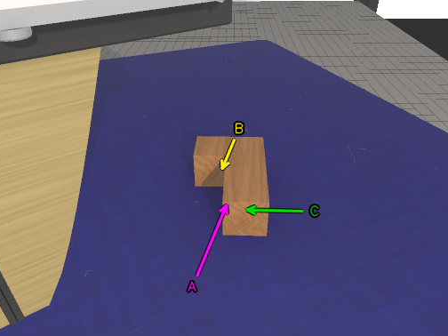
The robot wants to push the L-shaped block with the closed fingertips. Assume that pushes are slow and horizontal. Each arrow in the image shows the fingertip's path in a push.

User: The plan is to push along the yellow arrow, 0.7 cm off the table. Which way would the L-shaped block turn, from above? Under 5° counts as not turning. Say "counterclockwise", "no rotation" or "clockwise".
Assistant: counterclockwise
